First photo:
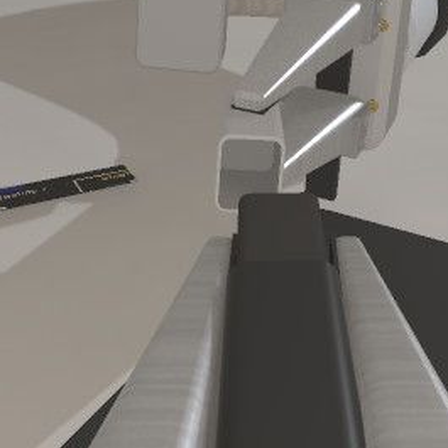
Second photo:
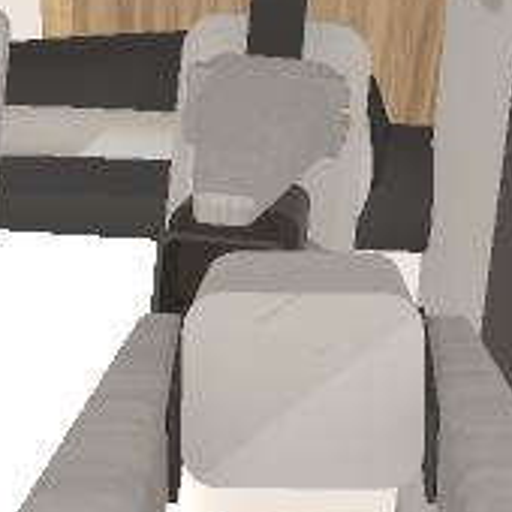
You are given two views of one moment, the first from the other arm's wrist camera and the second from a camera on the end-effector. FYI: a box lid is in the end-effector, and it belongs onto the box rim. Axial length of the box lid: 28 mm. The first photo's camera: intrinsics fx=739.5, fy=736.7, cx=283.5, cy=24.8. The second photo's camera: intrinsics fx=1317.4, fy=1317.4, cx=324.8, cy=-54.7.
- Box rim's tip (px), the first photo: x=278, y=239
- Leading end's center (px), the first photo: x=249, y=175
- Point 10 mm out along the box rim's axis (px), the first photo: x=277, y=211
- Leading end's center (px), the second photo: x=303, y=330
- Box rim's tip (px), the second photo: x=217, y=286
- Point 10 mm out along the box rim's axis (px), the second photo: x=209, y=299
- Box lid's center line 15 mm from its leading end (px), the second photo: x=303, y=359
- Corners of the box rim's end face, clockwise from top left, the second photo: x=157, y=230, x=286, y=243, x=277, y=342, x=147, y=329
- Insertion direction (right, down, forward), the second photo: [0.02, 0.07, 1.00]
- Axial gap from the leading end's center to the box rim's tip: 52.0 mm
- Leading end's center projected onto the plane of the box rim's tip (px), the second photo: x=317, y=254
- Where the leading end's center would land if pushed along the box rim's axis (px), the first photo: x=246, y=305

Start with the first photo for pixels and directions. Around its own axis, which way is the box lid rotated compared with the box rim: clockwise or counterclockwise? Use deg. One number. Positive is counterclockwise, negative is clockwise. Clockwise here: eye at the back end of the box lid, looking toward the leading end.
5

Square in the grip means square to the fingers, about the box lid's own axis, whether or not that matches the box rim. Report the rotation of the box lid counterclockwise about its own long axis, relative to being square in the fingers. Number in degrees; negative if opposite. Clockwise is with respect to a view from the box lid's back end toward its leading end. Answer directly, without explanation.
0

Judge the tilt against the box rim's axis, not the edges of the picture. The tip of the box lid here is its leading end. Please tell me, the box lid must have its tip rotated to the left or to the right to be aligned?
To the left.

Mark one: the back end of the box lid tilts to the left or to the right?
left

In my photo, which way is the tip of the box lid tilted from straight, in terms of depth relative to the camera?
Toward the camera

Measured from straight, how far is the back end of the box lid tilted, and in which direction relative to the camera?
2°, away from the camera

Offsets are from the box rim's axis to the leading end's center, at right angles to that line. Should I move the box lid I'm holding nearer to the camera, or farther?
I should move it nearer.

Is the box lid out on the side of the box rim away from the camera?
Yes

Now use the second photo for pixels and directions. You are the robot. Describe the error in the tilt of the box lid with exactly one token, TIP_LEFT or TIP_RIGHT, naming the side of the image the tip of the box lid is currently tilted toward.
TIP_LEFT

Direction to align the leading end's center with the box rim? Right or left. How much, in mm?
15.5 mm left
